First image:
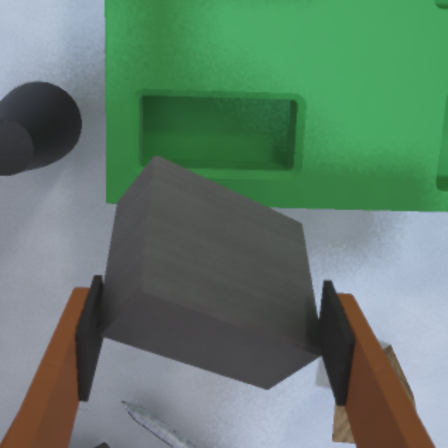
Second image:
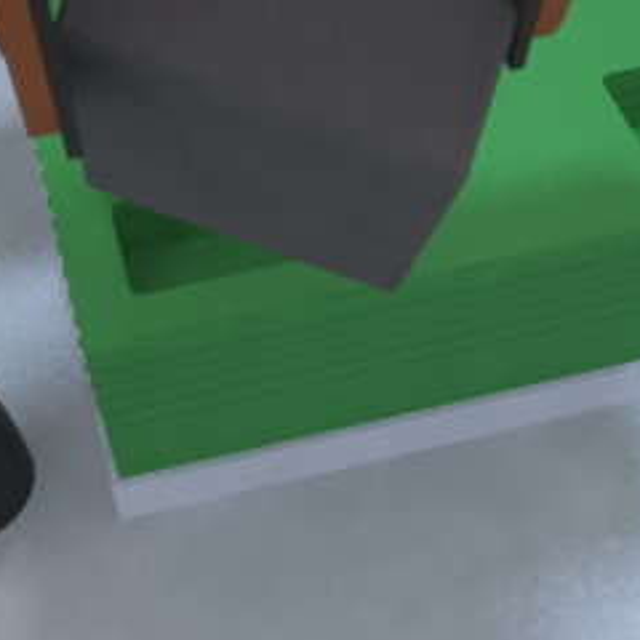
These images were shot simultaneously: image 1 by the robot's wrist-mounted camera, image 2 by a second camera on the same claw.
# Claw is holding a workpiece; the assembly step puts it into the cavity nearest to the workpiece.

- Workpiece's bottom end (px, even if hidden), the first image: (211, 211)
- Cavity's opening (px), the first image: (217, 135)
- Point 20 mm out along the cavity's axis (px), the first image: (220, 153)
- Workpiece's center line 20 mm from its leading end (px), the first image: (211, 282)
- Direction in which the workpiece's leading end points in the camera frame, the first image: [0.00, -0.65, 0.76]
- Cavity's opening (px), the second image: (256, 209)
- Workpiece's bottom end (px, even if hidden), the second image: (263, 173)
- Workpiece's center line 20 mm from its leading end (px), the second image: (277, 93)
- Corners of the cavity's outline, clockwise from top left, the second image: (105, 193), (372, 139), (411, 226), (130, 286)
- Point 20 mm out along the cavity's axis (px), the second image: (248, 86)
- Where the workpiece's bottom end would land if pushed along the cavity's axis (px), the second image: (269, 282)
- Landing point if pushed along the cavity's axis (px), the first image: (209, 188)
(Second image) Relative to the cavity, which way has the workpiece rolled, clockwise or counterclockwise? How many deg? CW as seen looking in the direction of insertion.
31° clockwise
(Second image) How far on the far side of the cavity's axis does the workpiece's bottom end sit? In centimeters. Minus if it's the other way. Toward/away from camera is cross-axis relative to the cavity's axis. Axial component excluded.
-1.47
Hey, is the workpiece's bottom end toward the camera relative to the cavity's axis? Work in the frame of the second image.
Yes
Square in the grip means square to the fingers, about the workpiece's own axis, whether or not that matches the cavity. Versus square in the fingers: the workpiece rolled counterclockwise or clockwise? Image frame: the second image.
Clockwise
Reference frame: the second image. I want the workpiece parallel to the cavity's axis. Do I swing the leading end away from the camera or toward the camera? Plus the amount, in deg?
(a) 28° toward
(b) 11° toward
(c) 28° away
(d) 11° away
a
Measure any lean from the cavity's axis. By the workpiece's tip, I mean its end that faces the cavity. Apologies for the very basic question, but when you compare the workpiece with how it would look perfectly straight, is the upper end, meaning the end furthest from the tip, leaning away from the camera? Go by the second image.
No
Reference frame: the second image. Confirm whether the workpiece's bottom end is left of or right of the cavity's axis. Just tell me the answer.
Right
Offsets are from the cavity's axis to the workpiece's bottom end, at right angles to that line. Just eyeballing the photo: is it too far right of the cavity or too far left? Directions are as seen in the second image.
It's too far right.
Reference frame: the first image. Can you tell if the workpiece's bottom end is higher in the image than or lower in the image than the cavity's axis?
Lower
